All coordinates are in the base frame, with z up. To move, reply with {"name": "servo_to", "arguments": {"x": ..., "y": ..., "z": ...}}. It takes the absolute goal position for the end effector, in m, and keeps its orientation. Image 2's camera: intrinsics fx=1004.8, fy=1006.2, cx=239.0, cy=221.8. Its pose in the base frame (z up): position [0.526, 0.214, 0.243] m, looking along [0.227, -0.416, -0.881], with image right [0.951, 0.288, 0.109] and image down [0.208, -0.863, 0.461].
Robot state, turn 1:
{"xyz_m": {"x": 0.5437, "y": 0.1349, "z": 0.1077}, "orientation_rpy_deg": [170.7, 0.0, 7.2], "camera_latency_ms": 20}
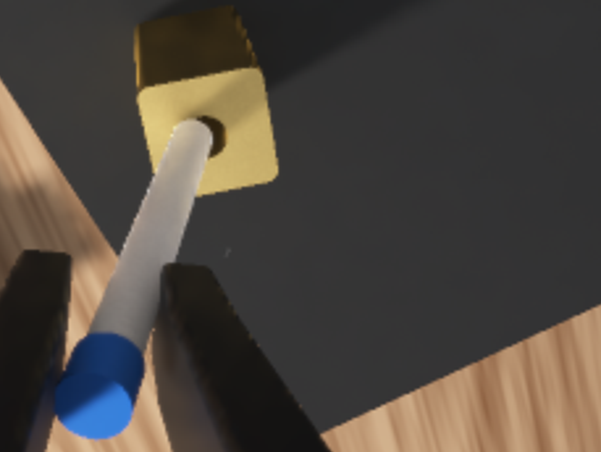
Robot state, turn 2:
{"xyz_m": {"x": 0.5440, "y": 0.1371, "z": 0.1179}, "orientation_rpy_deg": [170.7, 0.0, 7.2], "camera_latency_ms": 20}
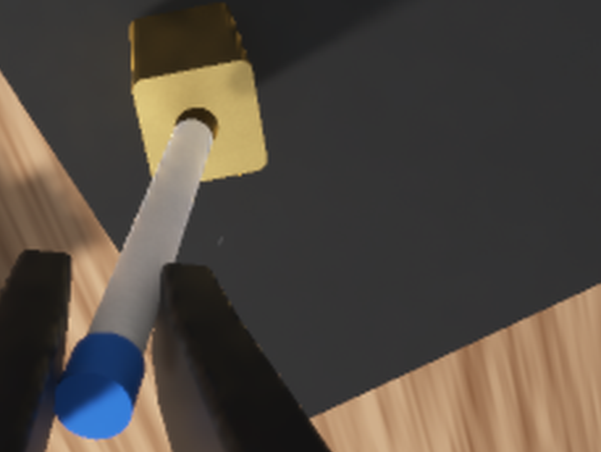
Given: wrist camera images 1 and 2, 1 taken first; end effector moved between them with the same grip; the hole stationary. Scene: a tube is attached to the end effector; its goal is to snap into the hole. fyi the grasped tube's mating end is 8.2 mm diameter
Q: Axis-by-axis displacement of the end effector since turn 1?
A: {"x": 0.0003, "y": 0.0022, "z": 0.0102}

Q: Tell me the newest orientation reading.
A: [170.7, 0.0, 7.2]

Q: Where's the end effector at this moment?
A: {"x": 0.5440, "y": 0.1371, "z": 0.1179}
